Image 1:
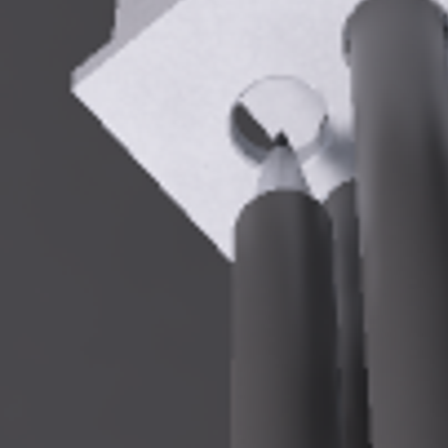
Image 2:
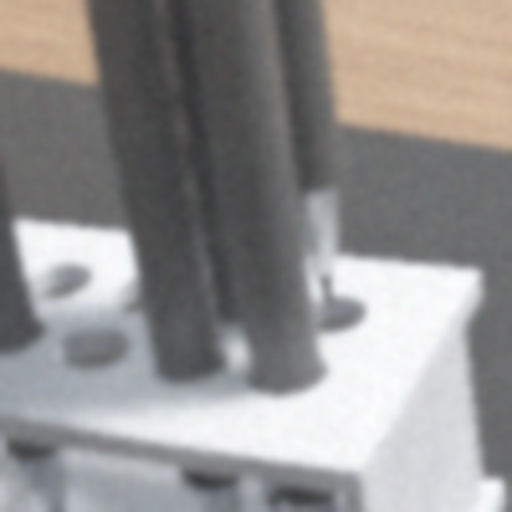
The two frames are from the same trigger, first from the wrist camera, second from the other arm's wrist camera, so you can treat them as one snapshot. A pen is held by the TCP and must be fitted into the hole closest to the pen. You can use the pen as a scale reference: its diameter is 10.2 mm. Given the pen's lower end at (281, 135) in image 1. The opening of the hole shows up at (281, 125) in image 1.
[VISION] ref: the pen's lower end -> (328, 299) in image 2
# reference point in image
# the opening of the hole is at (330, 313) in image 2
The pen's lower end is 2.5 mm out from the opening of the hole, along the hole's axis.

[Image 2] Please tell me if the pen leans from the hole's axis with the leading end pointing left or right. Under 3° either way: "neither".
neither
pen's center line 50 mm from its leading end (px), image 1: (286, 411)
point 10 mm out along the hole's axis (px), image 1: (281, 173)
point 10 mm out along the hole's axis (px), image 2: (321, 253)
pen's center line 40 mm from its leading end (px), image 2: (291, 42)
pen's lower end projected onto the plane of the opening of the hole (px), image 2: (331, 314)
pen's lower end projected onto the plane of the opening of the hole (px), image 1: (281, 123)
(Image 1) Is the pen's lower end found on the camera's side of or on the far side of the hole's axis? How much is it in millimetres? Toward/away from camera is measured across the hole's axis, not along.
camera's side, 0.2 mm
